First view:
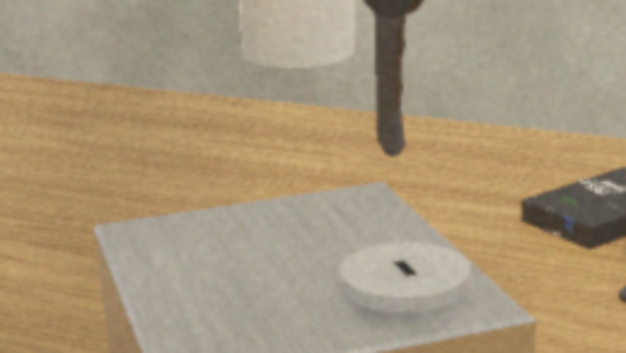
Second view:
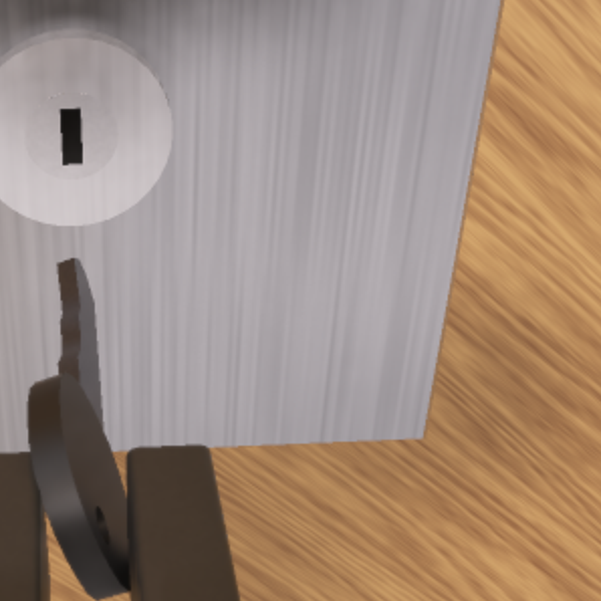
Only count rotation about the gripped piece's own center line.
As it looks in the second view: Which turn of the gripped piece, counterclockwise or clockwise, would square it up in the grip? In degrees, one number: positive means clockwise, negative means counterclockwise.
19
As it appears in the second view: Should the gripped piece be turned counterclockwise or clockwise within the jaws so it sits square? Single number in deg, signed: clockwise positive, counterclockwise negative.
19
